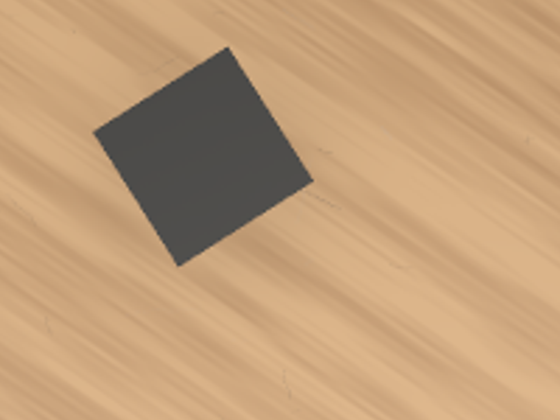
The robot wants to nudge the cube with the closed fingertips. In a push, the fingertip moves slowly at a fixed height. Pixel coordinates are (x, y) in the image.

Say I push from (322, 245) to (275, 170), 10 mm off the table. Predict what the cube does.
It slides, and turns counterclockwise by about 20° (seen from above).
